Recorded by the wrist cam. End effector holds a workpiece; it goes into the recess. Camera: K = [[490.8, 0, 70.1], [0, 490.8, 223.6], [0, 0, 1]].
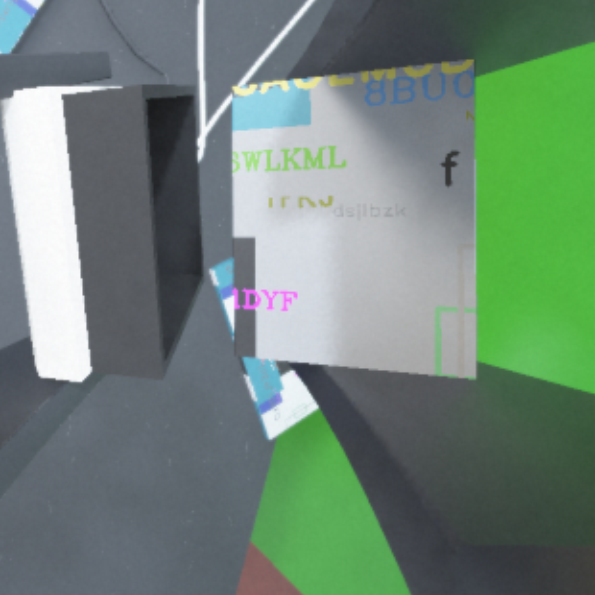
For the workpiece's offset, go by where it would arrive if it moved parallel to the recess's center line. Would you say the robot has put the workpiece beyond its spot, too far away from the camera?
No
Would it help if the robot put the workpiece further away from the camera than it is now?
Yes
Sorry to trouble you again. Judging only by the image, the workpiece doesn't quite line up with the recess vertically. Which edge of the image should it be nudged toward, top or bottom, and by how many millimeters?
Top, 3 mm
